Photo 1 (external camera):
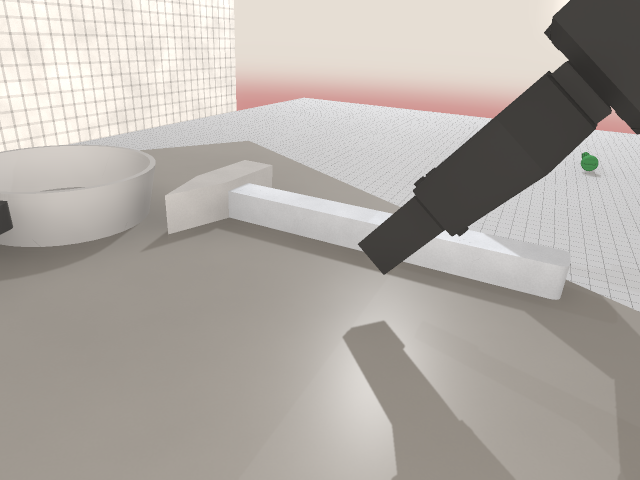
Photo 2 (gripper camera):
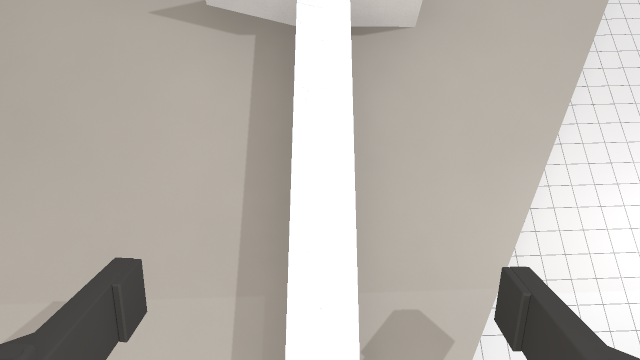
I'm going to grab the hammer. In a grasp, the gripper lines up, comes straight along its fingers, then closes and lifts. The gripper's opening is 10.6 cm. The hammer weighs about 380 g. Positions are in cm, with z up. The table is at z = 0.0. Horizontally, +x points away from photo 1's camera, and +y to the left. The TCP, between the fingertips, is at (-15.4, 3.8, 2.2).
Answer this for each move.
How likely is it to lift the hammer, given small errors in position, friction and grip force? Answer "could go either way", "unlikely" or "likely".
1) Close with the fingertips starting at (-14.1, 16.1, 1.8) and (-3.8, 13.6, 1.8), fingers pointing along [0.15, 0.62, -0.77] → could go either way
